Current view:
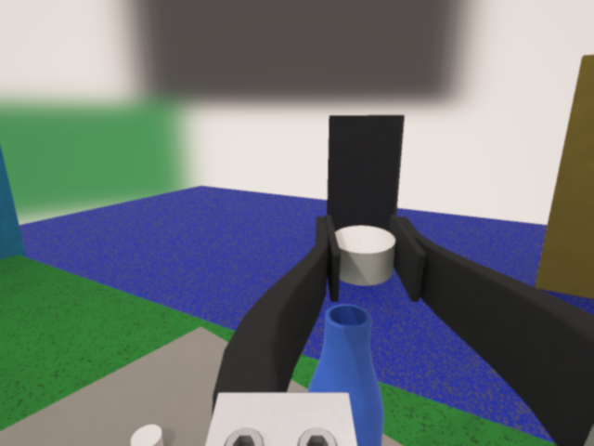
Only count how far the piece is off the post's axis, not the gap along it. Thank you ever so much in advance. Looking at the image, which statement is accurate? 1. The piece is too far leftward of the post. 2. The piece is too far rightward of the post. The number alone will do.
2

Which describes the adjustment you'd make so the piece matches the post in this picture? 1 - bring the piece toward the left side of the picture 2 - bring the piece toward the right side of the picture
1

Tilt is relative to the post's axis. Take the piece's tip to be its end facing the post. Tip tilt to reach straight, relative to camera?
7° toward the camera.

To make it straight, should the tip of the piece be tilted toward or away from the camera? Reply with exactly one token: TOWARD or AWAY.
TOWARD

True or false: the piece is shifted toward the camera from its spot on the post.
False

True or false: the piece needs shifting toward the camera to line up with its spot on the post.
True

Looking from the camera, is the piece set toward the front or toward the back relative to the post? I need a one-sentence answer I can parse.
It is set toward the back.
